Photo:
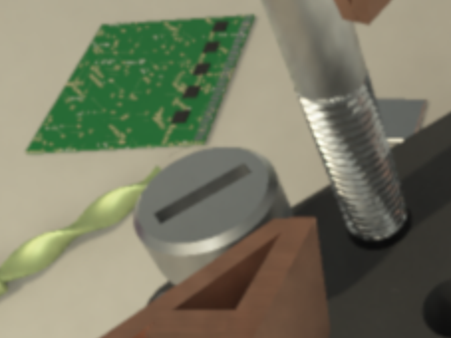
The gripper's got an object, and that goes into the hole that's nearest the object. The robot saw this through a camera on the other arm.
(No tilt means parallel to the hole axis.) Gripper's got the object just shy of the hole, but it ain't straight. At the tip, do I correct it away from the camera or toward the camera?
Toward
